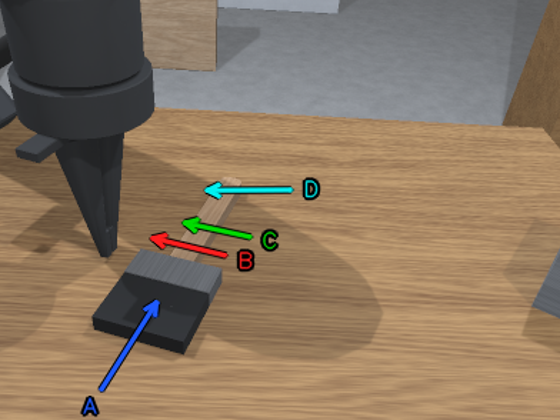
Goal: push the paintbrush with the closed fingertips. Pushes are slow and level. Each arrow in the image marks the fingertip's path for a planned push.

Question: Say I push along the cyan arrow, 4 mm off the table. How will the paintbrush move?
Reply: It slides, and turns counterclockwise by about 15° (seen from above).
